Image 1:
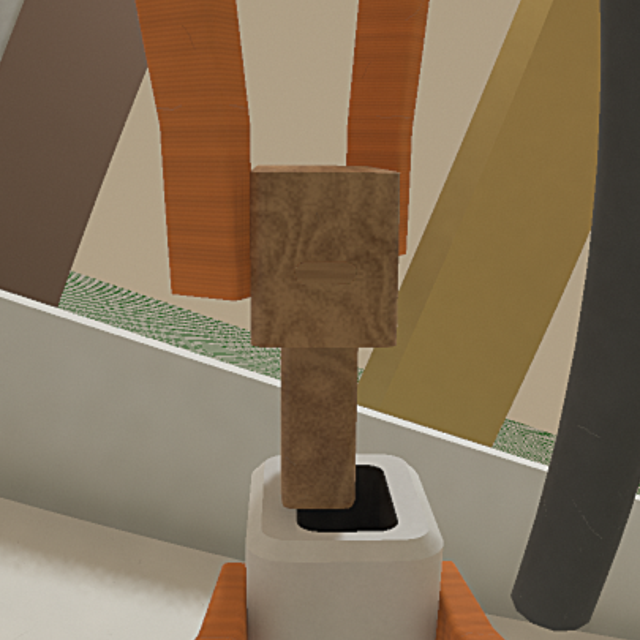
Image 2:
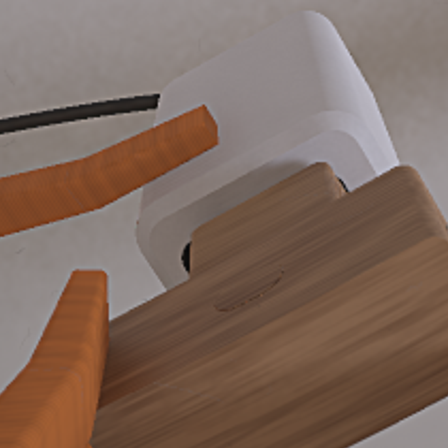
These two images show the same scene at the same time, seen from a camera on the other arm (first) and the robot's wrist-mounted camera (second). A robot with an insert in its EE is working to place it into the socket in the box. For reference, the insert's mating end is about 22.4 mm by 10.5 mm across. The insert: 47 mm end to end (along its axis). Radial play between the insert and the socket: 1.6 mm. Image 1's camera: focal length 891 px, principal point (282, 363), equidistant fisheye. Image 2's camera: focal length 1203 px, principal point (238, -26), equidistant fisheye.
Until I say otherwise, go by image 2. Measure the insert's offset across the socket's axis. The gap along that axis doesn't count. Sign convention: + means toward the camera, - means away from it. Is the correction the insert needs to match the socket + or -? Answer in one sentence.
The correction is -.

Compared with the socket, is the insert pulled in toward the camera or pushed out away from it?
Pulled in
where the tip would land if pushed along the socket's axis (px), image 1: (314, 490)
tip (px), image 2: (273, 222)
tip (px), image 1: (315, 481)
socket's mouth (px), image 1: (343, 495)
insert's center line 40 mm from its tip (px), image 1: (317, 218)
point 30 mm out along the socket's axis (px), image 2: (286, 349)
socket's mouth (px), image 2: (276, 247)

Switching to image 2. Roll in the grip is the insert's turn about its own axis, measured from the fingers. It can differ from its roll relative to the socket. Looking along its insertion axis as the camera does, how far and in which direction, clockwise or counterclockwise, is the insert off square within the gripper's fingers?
It's 31.2° counterclockwise off square in the fingers.

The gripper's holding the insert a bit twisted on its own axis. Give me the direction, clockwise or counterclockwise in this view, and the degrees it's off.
Counterclockwise, 31.2°

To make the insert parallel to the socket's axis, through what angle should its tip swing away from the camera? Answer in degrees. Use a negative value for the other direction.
-0.3
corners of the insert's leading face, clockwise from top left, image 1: (282, 458), (342, 457), (353, 508), (282, 508)

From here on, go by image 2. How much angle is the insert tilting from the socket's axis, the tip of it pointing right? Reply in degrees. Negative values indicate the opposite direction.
-0.7

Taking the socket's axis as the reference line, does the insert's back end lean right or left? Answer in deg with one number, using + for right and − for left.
+0.7
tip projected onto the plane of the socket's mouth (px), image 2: (273, 218)
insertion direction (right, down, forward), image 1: [0.00, 0.97, 0.25]
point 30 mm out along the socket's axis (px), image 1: (347, 300)

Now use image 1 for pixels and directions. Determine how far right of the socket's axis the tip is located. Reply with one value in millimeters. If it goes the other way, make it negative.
-4.4

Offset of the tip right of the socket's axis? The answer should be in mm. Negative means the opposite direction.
-4.4

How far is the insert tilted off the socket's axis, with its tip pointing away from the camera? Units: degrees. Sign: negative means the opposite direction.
-0.7

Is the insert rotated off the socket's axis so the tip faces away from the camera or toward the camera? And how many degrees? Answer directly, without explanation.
toward, 0.7°
